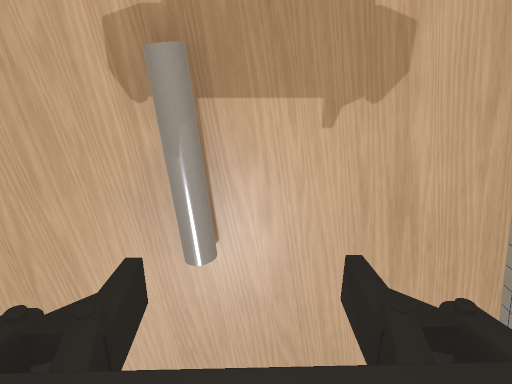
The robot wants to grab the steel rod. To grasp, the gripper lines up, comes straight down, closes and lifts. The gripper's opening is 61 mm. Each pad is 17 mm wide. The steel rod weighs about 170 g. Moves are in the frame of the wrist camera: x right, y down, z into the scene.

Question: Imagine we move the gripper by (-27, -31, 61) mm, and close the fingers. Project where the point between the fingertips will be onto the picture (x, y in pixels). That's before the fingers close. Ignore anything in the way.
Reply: (192, 183)

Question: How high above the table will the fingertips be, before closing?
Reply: 4 mm

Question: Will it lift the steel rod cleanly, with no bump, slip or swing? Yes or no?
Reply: Yes

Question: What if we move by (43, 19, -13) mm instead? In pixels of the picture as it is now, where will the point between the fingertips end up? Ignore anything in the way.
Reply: (399, 359)

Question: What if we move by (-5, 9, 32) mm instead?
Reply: (235, 281)
